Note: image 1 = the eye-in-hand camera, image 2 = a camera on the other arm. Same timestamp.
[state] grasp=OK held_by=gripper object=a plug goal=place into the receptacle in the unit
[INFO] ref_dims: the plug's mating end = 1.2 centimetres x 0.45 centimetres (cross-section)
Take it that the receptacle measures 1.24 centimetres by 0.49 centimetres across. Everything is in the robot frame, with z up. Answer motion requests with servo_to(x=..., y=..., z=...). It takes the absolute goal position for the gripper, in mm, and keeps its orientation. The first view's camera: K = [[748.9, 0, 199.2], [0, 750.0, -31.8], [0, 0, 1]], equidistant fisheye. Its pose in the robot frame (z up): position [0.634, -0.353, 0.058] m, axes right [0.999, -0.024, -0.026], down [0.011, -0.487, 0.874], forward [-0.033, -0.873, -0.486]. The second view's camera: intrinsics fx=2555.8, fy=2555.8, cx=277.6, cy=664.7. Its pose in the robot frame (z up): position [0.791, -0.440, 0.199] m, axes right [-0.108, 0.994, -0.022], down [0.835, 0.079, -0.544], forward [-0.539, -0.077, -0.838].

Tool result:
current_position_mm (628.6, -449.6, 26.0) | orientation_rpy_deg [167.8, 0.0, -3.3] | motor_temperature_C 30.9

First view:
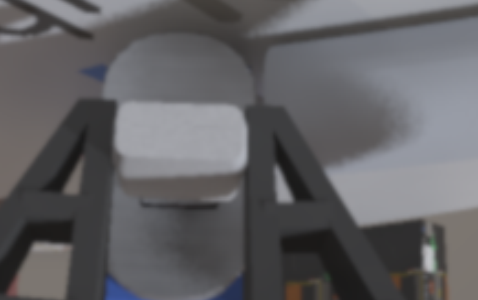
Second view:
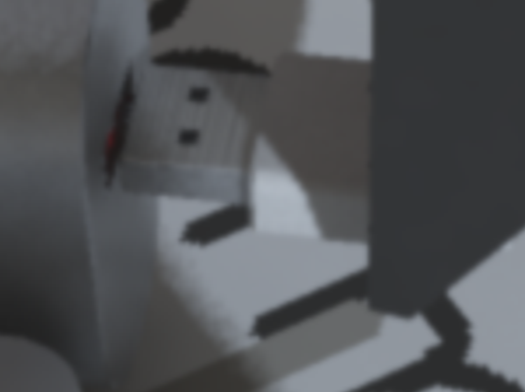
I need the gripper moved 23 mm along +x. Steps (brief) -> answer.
Now at (628.6, -449.6, 26.0)
Move by (23.0, 0.0, 0.0)
x: 628.6 + 23.0 = 651.6
y: -449.6 + 0.0 = -449.6
z: 26.0 + 0.0 = 26.0
Answer: servo_to(x=651.6, y=-449.6, z=26.0)
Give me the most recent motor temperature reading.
30.9 C
